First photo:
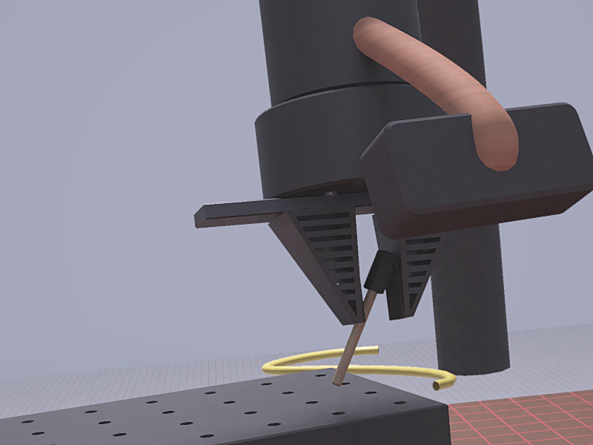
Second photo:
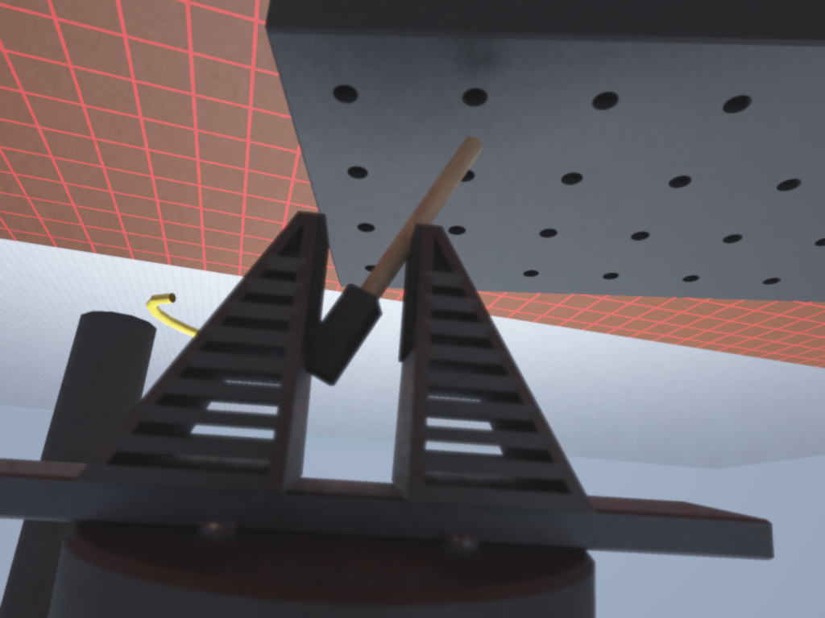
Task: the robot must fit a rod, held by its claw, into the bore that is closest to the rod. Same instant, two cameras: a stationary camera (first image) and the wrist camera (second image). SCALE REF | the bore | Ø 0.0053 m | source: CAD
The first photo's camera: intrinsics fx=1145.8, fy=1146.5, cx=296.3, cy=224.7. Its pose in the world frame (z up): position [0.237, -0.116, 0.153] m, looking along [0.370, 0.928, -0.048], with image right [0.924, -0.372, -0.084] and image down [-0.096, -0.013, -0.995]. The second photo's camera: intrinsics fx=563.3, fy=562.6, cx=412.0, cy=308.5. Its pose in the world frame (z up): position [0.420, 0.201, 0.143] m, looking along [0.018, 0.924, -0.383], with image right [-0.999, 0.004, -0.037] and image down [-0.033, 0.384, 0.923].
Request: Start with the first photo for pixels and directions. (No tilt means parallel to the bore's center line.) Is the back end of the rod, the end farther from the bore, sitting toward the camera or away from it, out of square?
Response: Away from it
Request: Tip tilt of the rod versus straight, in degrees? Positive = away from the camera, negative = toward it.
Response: -12°
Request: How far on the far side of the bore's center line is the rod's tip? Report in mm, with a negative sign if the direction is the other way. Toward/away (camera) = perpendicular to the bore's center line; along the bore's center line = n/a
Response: 0
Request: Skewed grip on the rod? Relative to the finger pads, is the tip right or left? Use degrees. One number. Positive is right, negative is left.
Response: -28
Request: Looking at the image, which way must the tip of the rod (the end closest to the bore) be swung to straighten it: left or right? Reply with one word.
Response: right
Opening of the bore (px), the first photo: (338, 413)
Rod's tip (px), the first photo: (335, 385)
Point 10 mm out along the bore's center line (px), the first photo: (336, 388)
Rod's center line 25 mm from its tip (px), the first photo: (359, 325)
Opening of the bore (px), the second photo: (474, 97)
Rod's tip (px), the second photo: (475, 142)
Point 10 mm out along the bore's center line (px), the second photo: (475, 136)
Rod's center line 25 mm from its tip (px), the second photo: (410, 235)
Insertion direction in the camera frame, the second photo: [0.04, -0.92, 0.38]
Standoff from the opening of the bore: 11 mm
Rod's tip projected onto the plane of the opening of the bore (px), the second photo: (474, 99)
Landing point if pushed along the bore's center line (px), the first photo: (338, 413)
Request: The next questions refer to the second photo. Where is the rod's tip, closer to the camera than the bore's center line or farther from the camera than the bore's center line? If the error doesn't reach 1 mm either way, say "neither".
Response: neither
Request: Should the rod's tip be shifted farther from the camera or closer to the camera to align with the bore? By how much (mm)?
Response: 0 mm
